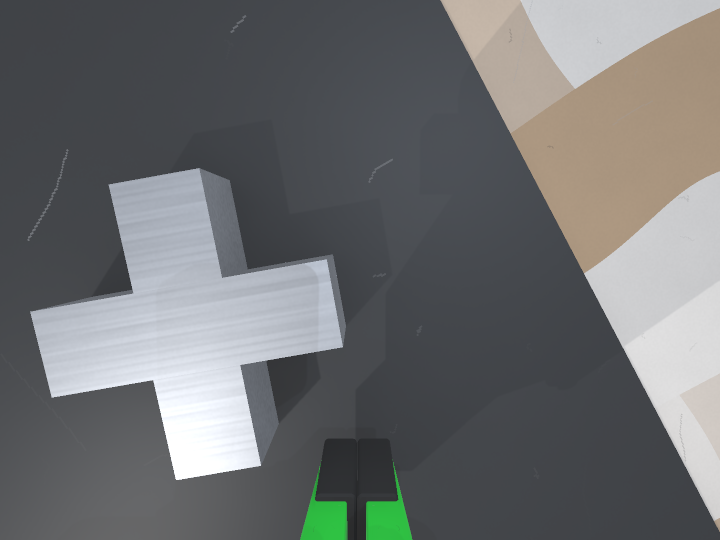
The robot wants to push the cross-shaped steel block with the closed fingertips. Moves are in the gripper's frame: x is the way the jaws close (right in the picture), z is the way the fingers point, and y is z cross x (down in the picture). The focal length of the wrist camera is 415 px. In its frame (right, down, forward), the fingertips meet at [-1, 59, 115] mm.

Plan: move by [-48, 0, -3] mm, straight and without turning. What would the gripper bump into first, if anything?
The cross-shaped steel block
